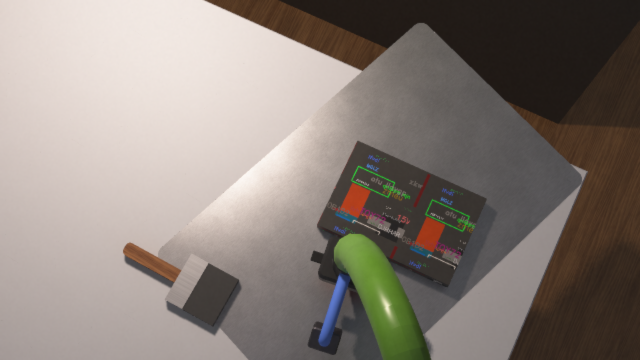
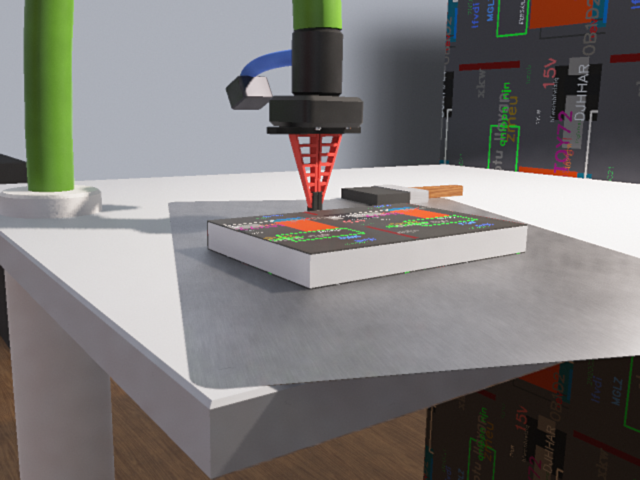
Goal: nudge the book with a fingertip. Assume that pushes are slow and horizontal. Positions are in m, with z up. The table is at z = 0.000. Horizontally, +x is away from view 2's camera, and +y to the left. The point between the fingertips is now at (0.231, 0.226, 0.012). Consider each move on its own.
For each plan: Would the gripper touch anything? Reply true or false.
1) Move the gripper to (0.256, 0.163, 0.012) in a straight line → false
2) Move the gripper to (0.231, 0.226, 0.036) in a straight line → false
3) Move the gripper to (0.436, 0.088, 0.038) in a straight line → false
